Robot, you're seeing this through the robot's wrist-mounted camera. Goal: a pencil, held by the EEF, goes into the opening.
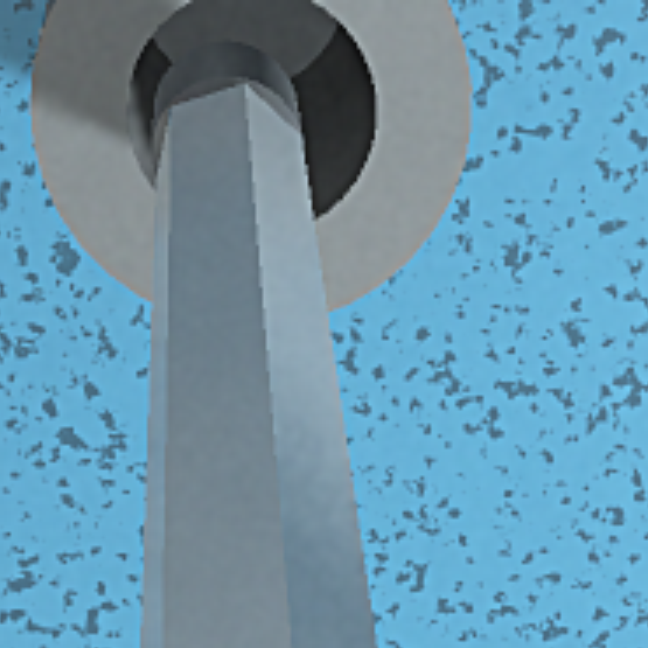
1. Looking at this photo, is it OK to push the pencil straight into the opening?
Yes. It's lined up and straight, so push it straight in.
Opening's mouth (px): (252, 114)
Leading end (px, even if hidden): (225, 109)
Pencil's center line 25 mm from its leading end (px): (233, 250)
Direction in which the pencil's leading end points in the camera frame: [-0.05, -0.53, 0.85]
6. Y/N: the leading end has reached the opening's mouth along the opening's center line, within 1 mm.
Yes
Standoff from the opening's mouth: 0.2 mm
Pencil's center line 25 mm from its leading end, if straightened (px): (231, 249)
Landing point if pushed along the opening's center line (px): (225, 109)
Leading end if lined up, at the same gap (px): (252, 115)
